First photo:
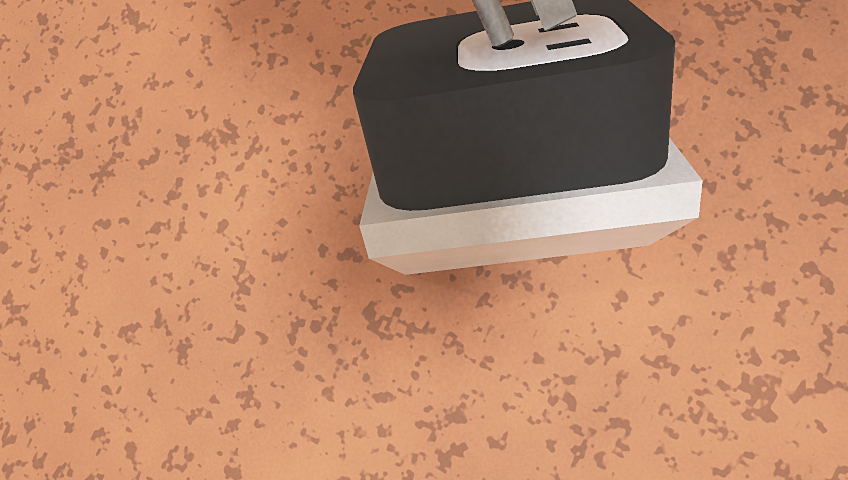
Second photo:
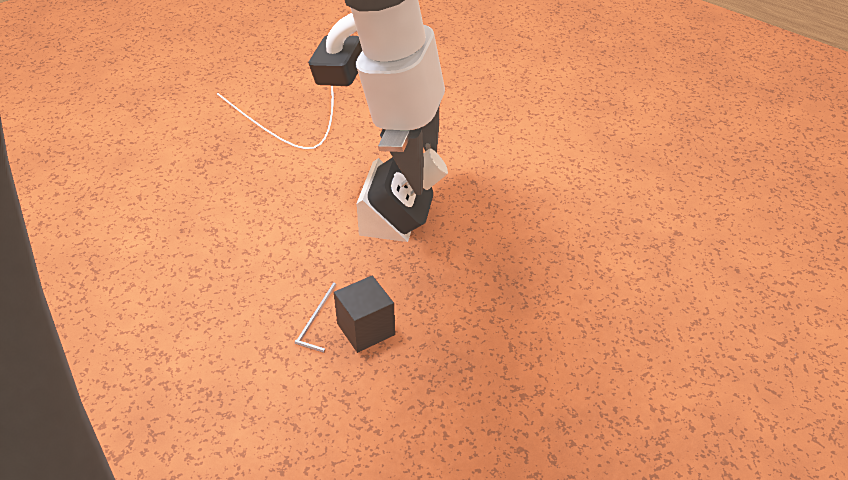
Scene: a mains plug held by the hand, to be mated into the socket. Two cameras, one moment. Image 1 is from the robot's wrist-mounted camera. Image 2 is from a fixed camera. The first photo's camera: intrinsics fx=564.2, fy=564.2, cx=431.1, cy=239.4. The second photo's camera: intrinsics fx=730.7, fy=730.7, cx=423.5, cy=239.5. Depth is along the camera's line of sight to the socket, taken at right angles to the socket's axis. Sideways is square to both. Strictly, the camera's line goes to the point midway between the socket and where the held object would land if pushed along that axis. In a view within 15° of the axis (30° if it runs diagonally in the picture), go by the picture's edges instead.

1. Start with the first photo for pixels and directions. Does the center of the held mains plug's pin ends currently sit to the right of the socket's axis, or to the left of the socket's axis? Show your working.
Tip at (531, 28), socket at (537, 39)
Gap along the axis ≈ 2.5 mm
Pushed straight in, it lands at (532, 41)
Its miss has a component of 5.1 px to the left
Scale that way ≈ 5.09 px/mm
Offset = 5.1 / 5.09 = 1.0 mm
Answer: left

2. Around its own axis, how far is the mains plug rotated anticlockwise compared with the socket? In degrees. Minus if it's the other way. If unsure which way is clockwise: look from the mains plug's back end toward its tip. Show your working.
Across its tip, its midline runs from (493, 47) to (570, 8)
Matched to the socket, that would run from (493, 47) to (570, 8)
So it's rolled about 0°
Answer: 0
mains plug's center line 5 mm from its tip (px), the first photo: (521, 4)
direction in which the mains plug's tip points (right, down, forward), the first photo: [0.46, 0.75, 0.47]
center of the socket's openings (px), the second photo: (404, 189)
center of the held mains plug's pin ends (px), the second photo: (406, 187)
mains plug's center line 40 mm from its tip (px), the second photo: (438, 161)
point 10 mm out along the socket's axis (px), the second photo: (411, 184)
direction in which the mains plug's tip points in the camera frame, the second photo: [-0.76, 0.58, 0.31]
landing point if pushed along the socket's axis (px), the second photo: (404, 188)

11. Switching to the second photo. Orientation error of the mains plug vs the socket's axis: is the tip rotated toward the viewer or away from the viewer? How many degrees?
toward, 16 degrees

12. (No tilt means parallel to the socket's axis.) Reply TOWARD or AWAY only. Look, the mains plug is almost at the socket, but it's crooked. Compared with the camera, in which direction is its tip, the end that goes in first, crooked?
TOWARD
